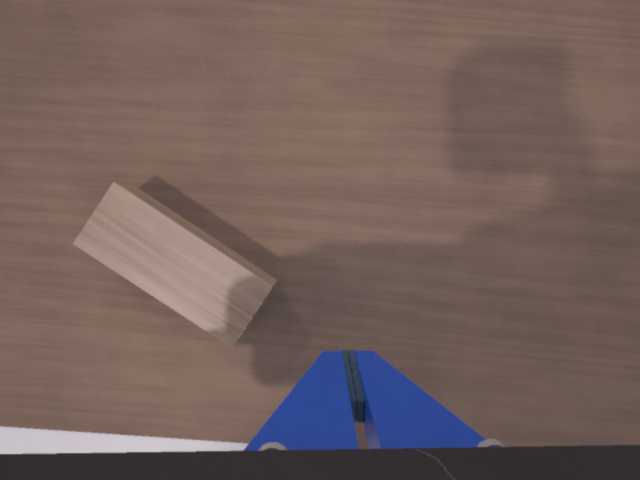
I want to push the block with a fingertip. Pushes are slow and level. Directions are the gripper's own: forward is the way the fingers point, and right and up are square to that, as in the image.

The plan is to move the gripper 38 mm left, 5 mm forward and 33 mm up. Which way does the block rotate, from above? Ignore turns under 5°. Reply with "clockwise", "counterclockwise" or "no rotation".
counterclockwise
